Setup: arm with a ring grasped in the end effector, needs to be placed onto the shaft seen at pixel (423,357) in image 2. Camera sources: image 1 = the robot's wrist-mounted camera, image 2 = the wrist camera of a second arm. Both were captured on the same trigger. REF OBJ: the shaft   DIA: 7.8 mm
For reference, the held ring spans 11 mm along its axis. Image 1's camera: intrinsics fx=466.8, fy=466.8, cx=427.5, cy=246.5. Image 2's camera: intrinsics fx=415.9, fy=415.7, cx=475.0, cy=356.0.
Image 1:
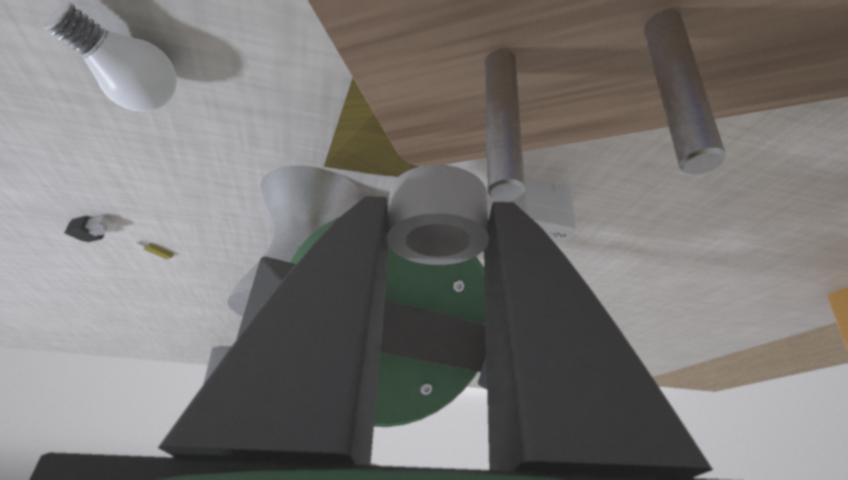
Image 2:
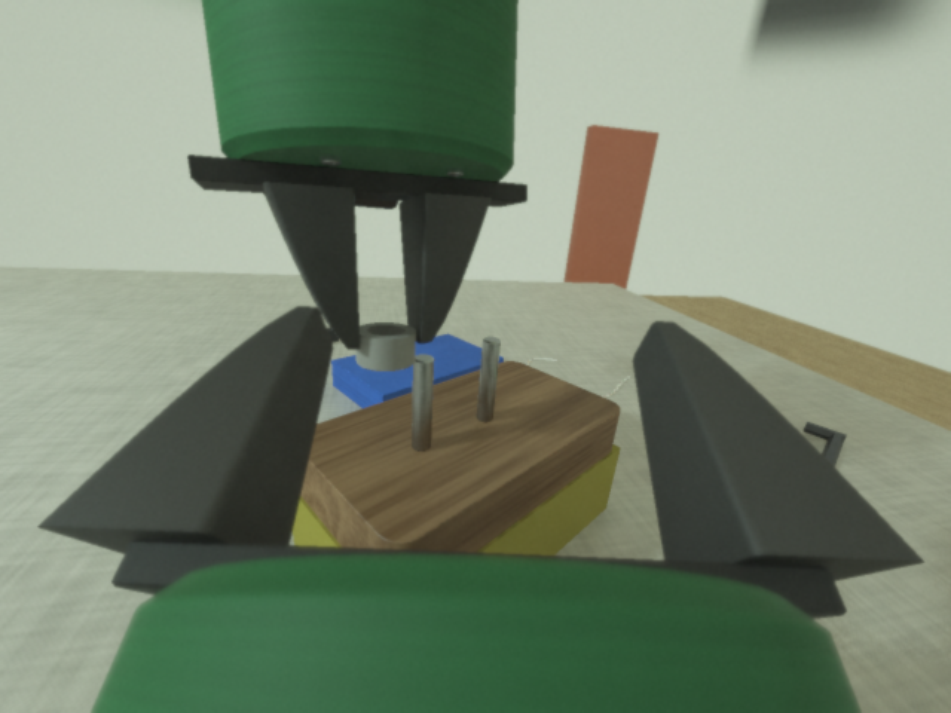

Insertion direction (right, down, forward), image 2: [-0.07, 0.93, 0.37]
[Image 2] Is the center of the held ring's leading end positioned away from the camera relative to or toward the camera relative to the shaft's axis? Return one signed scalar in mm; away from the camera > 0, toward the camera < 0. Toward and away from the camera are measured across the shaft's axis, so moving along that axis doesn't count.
-5.0
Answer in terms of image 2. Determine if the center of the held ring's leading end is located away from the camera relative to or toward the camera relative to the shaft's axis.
Toward
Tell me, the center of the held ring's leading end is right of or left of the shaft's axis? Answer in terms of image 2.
Left
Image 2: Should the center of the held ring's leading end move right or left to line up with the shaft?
Right
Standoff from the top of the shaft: 0.5 mm
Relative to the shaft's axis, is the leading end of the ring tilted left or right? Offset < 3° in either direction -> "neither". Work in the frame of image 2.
neither
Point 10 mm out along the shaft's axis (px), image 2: (424, 331)
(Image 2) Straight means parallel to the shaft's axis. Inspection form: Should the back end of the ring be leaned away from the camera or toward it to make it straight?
The back end should be leaned 2.2° toward the camera.
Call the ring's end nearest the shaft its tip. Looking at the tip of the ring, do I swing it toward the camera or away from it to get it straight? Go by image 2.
Away
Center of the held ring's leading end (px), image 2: (386, 361)
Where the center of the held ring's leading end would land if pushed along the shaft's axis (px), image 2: (386, 362)
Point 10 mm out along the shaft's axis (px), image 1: (508, 234)
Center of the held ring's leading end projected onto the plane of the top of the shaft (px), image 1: (438, 192)
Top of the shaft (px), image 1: (506, 192)
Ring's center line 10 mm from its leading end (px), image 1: (437, 235)
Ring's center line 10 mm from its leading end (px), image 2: (386, 333)
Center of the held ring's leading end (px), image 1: (438, 194)
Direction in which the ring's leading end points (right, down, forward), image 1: [0.02, -0.87, 0.49]
